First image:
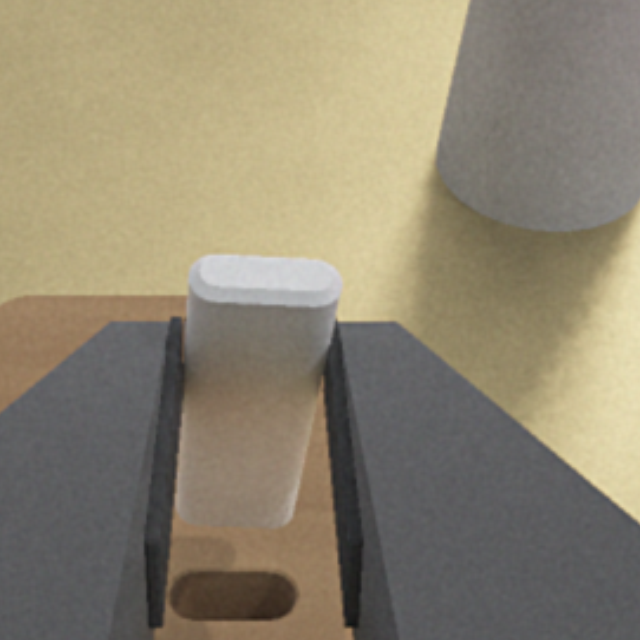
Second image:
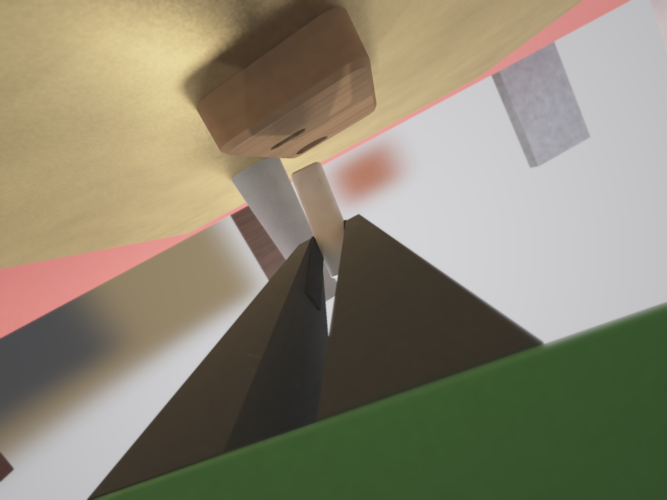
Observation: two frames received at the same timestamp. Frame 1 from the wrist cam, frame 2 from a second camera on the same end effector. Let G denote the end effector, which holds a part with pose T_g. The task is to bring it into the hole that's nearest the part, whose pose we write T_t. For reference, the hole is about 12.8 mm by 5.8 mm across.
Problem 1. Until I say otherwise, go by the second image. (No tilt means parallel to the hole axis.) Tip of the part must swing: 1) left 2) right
1
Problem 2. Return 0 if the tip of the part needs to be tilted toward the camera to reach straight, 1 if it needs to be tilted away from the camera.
0
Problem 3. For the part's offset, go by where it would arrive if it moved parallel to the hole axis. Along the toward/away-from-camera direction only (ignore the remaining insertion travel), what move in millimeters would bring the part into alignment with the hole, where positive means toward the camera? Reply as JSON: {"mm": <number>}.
{"mm": 3}
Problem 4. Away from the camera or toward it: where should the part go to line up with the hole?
Toward it
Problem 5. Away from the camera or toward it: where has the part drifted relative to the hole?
Away from it
